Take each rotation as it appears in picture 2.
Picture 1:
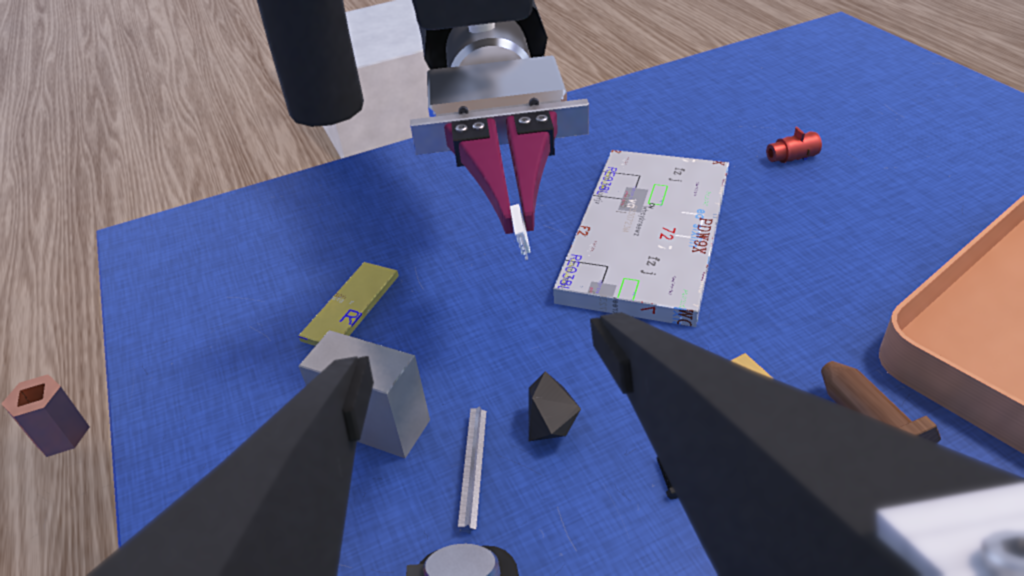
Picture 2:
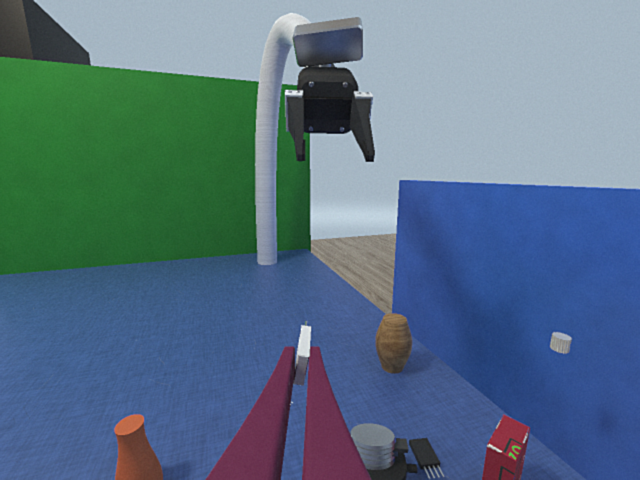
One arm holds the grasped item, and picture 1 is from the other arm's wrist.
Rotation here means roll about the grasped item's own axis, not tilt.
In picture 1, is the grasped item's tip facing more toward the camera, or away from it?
toward
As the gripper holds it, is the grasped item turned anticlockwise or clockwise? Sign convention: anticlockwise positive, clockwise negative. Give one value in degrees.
-10
